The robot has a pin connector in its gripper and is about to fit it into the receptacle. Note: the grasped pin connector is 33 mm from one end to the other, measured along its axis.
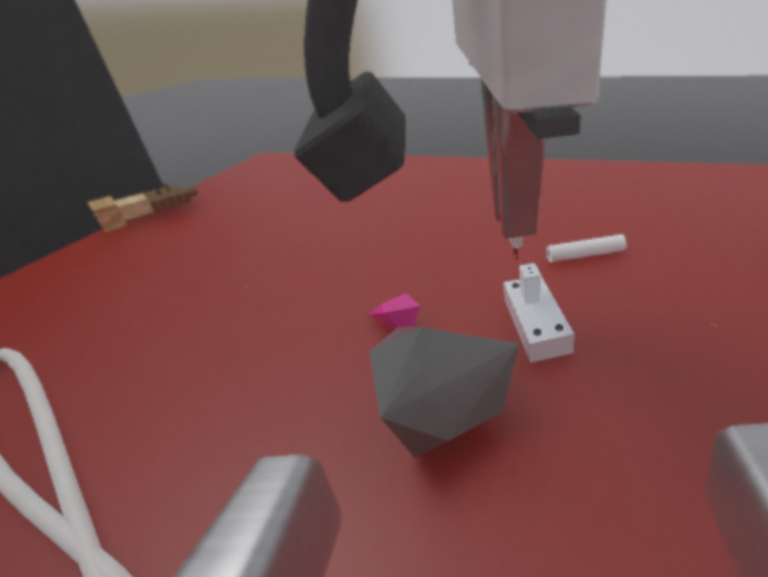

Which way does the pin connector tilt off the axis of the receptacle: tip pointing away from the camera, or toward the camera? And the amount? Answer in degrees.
Unclear from this view: probably between 23.0° toward and 10.0° away. A closer look or another angle would help.

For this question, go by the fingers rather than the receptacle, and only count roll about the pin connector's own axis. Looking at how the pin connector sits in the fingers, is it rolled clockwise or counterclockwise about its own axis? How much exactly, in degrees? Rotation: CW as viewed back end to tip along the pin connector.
Unclear from this view: somewhere between 64.0° clockwise and 8.0° counterclockwise. I'd look again from closer, or from another side.

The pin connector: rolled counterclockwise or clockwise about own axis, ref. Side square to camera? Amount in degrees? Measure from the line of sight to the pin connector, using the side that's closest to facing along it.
Unclear from this view: probably between 47.0° clockwise and 25.0° counterclockwise. I'd look again from closer, or from another side.

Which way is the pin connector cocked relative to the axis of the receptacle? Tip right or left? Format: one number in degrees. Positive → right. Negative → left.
-1.1

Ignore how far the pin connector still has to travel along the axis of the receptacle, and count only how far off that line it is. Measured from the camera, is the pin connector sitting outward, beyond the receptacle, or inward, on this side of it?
Inward

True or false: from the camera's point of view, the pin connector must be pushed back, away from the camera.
True

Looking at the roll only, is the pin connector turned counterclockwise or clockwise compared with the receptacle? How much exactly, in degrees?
Can't tell exactly from this view: somewhere between 32.0° clockwise and 40.0° counterclockwise. A closer look or another angle would help.

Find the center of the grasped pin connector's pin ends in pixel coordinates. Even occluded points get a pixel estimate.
(515, 257)

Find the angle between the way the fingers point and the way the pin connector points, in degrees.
0.0°

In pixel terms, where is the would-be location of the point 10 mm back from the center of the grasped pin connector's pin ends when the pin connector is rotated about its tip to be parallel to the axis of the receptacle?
(515, 238)

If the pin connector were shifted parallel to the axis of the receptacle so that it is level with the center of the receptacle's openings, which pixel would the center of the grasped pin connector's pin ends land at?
(516, 277)

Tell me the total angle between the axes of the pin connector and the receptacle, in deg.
4.8°
